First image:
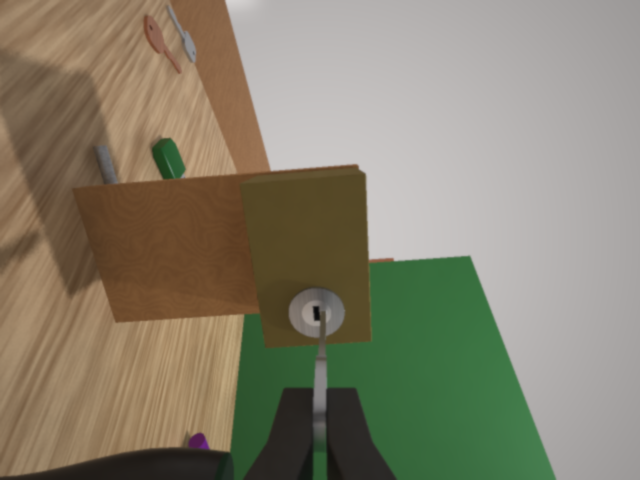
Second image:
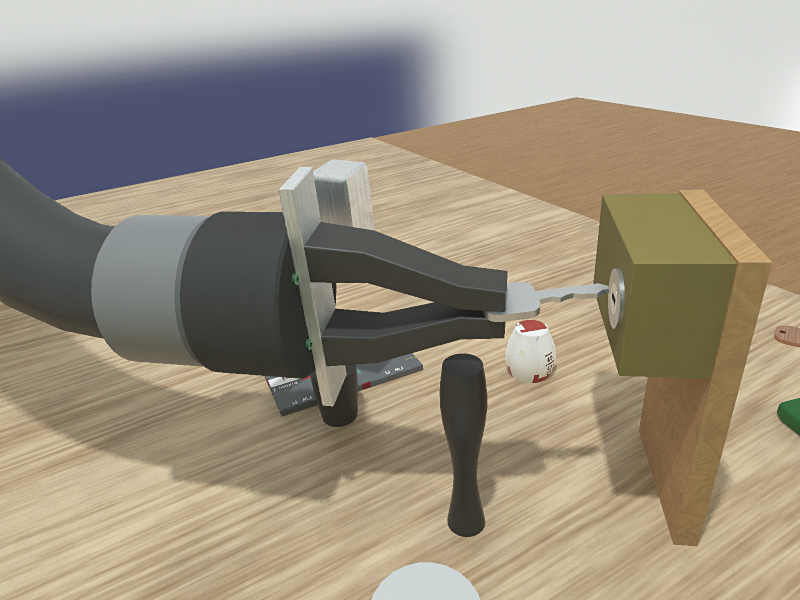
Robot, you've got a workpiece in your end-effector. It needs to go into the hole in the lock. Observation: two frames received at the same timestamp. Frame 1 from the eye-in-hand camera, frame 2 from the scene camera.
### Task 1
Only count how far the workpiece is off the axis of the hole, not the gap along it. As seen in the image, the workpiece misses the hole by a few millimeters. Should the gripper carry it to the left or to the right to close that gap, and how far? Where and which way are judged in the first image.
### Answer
To the left, 3 mm
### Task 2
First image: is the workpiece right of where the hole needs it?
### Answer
yes
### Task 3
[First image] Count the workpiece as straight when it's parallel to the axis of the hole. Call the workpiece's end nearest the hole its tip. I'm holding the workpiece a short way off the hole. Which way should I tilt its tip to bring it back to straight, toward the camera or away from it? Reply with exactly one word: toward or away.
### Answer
away
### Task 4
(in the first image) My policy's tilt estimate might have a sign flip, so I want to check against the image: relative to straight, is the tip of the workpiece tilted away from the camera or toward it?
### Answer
The tip is tilted toward the camera.
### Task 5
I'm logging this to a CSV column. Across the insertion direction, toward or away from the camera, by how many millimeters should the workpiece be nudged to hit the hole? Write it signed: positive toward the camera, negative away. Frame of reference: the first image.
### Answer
-2
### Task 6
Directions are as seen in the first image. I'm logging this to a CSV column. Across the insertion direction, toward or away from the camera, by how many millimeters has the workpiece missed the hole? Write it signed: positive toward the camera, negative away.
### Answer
2
